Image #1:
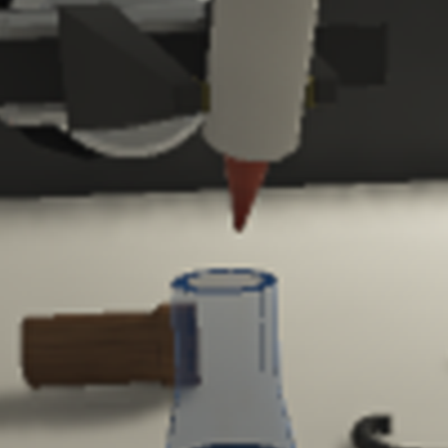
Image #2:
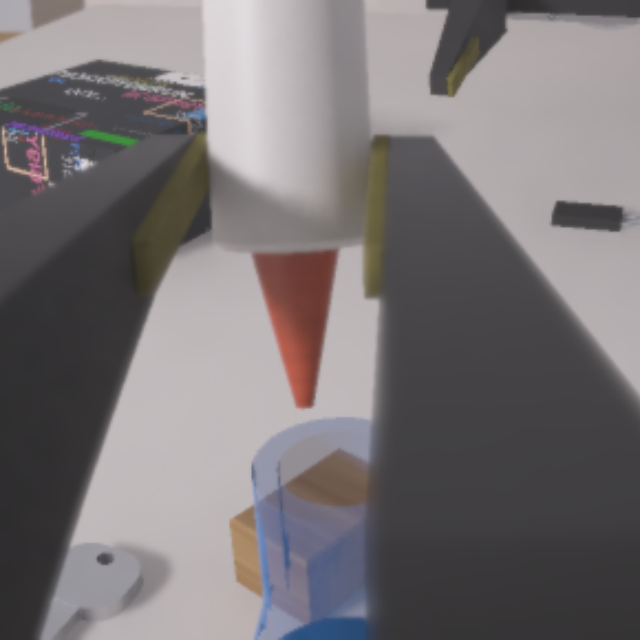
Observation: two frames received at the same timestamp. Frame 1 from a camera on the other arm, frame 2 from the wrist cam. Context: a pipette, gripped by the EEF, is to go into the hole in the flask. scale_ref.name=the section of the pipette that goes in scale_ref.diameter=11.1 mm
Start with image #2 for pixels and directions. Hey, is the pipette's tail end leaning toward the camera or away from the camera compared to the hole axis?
Away

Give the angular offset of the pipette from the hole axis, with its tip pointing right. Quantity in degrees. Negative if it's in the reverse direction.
1.4

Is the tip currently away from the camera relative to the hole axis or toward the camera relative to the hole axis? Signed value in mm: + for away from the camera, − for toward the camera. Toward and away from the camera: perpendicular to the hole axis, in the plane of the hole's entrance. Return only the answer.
-1

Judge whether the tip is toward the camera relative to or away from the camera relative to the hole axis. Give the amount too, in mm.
Toward, 1 mm

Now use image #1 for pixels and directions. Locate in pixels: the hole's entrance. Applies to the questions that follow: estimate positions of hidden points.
(224, 280)

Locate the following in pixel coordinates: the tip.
(238, 229)

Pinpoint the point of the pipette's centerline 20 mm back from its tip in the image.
(249, 142)

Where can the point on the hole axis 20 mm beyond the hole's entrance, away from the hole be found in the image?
(220, 187)

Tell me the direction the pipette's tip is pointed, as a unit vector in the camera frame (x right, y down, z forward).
[-0.12, 0.73, 0.67]

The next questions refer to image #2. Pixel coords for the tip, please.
(304, 406)

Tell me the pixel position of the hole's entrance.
(341, 466)

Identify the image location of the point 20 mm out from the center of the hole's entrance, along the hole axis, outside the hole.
(337, 334)

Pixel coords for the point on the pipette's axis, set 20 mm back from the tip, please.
(295, 246)

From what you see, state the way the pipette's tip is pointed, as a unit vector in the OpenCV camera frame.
[0.05, 1.00, -0.04]

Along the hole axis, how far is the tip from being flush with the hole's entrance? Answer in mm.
11 mm

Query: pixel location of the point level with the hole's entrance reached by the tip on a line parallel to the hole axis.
(308, 473)

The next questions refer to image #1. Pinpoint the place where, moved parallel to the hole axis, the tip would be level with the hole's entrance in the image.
(240, 277)
